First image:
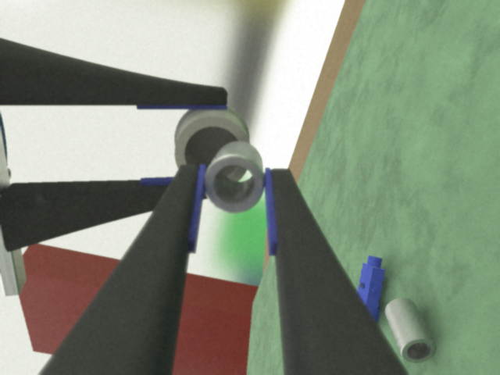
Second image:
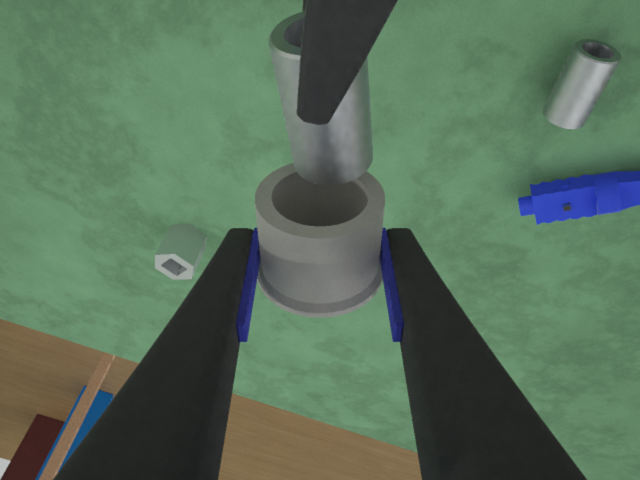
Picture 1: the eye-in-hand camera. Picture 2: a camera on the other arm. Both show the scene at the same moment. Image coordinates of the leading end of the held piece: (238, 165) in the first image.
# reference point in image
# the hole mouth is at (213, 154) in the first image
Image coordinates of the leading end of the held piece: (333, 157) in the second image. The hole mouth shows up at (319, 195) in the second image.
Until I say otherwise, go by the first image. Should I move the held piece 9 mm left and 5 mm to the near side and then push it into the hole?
No. Tilt the held piece's back end 6° right and 8° to the far side, pivoting on its leading end. Then make that move, and slide it straight in.
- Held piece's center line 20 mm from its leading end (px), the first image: (235, 177)
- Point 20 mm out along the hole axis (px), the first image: (214, 171)
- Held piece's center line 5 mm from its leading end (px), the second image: (330, 140)
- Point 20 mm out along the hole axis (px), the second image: (319, 112)
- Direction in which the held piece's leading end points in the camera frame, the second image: [0.12, 0.65, 0.75]
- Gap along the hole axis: 4 mm
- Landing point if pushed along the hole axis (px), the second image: (333, 171)
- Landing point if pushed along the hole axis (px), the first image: (238, 162)
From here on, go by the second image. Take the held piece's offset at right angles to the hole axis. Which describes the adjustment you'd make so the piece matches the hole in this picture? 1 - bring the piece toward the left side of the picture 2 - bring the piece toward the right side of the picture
1
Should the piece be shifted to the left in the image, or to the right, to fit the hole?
It should be shifted to the left.
